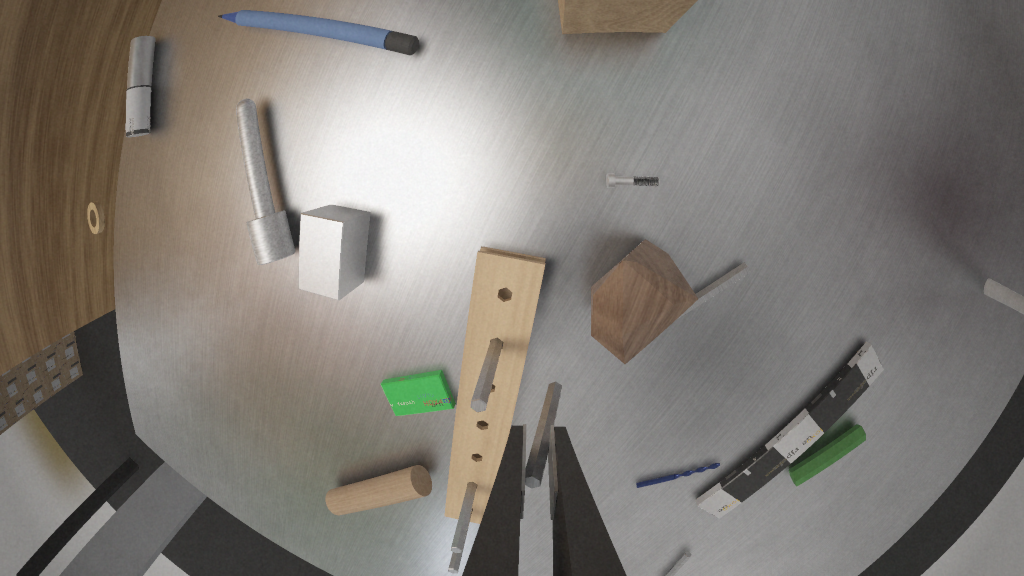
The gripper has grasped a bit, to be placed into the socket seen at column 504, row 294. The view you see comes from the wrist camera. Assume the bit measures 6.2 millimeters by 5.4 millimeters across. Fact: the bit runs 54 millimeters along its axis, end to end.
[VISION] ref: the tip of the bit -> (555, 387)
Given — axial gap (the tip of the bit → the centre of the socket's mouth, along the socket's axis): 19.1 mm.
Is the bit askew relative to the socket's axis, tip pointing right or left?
right
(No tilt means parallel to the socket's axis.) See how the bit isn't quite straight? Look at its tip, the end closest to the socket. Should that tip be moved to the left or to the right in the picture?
Left
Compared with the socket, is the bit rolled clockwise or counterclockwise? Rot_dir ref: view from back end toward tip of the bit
counterclockwise
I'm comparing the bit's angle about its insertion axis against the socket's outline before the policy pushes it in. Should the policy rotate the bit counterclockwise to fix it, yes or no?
No.
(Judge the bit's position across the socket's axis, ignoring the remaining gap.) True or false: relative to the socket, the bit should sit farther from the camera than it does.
False
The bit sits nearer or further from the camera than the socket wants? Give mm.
Further, 30 mm.
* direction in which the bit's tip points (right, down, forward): [0.22, -0.31, 0.93]
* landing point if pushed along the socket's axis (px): (555, 364)
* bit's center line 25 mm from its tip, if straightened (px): (555, 425)
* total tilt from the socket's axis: 7°
